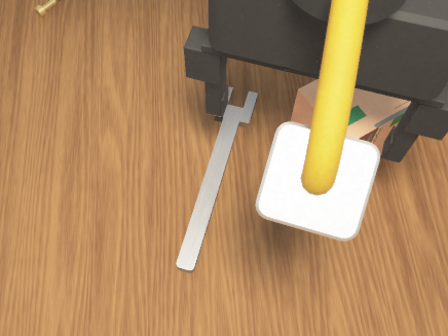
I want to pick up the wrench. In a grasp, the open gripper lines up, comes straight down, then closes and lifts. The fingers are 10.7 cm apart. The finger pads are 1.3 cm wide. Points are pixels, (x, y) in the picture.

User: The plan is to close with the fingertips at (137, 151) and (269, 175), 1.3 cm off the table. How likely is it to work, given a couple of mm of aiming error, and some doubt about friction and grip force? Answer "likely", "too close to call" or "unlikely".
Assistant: unlikely
